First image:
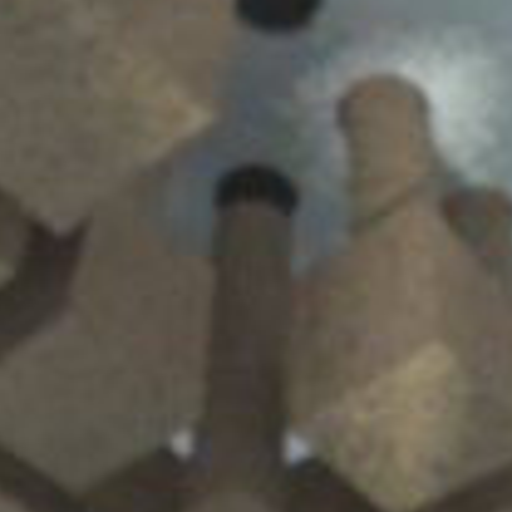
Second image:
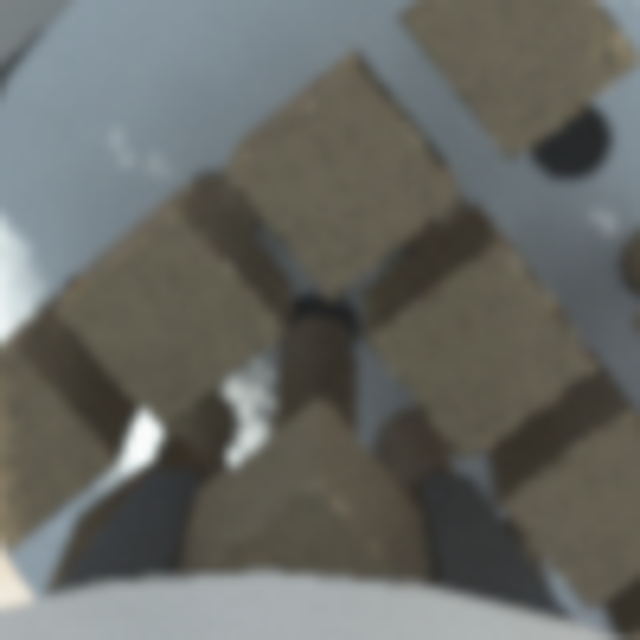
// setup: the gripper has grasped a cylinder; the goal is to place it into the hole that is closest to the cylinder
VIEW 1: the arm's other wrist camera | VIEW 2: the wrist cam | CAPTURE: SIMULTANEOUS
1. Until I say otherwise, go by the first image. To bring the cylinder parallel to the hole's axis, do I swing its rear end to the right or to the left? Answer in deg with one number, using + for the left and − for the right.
0
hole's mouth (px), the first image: [255, 200]
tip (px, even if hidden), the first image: [253, 229]
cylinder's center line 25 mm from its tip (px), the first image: [245, 334]
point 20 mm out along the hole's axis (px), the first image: [250, 275]
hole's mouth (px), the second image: [318, 331]
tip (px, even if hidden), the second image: [317, 352]
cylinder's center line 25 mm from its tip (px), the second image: [315, 401]
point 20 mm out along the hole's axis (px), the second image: [316, 366]
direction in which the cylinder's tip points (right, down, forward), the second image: [-0.03, -0.35, 0.94]
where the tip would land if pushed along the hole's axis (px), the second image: [318, 336]
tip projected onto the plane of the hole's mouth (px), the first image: [255, 195]
